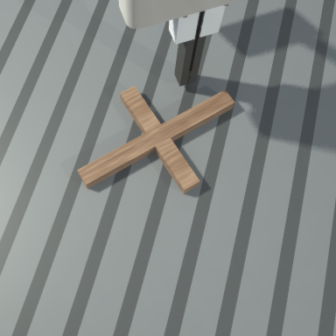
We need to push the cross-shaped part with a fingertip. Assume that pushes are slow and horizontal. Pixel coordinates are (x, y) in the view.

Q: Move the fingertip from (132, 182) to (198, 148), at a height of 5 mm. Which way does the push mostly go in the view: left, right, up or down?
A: right

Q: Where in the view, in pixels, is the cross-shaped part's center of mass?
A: (158, 137)

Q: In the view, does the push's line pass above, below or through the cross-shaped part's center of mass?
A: Below it

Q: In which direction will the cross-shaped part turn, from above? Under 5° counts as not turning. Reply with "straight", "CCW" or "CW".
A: CCW
